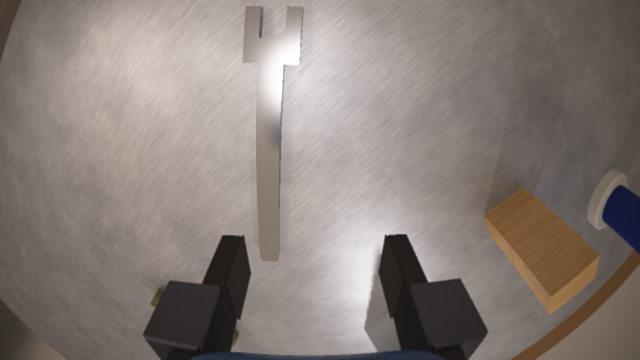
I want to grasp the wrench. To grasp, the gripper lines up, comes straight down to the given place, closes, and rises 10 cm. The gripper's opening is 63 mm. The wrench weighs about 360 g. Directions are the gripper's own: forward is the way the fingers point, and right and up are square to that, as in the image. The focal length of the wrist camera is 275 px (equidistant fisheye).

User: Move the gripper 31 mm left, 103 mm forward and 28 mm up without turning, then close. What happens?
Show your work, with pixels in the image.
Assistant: Open fingertips: (233, 136) and (314, 134)
Their height above the table: 2 mm
Way in: clear.
The fingers overlap it by 8 mm from their tips.
Width at the pads: 18 mm
Once gripped, the pads press on it head-on.
Weight: about 360 g
Center of mass: (268, 138), 1 mm horizontally from the middle of where it's gripped
The pads can hold that.
Answer: It's held firmly, and lifts cleanly.
